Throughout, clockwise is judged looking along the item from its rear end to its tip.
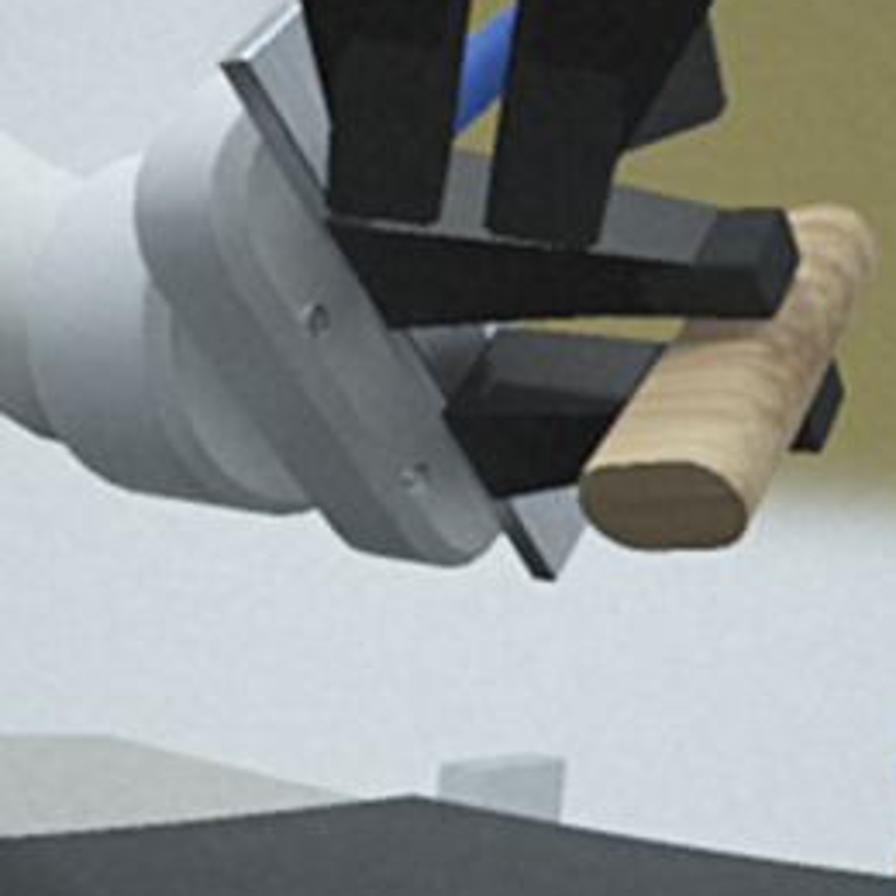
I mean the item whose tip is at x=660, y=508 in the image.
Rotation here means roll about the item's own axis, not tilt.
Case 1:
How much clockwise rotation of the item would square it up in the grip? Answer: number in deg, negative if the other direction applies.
-6
